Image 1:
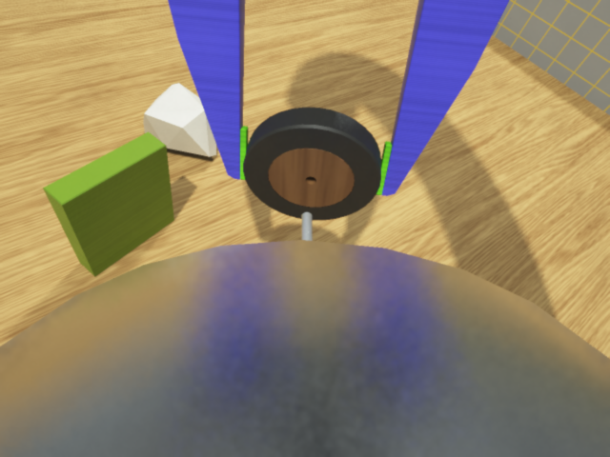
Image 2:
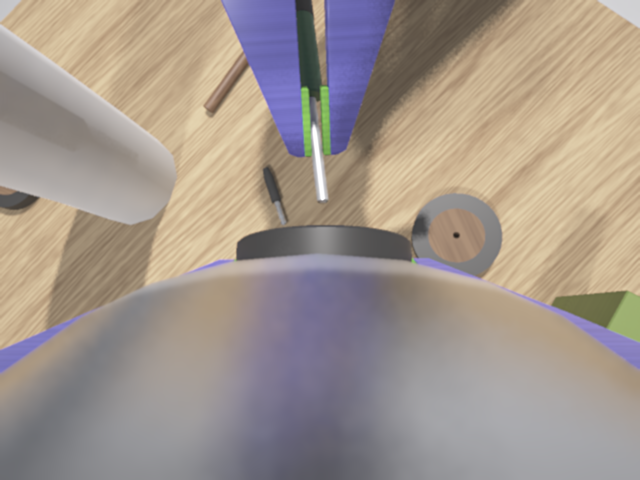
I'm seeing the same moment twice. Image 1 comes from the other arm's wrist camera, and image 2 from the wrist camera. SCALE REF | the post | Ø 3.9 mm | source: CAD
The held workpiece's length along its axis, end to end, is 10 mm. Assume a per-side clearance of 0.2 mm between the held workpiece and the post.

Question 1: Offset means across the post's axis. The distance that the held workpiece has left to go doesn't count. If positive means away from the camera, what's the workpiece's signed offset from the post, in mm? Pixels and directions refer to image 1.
-2.5 mm
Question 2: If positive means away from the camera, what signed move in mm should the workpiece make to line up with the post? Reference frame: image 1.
+2.5 mm
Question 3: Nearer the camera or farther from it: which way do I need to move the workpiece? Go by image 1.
Farther from it.
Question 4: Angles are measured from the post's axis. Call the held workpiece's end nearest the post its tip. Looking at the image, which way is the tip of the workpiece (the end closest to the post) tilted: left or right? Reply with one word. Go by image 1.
left
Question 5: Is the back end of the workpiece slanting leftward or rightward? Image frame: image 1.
It slants rightward.
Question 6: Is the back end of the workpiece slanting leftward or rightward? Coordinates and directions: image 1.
It slants rightward.
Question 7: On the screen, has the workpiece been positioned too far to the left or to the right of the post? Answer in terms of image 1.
It has been positioned too far to the right.
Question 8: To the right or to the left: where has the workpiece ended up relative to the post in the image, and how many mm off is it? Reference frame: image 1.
To the right, 1.8 mm
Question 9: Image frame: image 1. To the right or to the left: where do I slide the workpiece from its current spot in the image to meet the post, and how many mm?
To the left, 1.8 mm
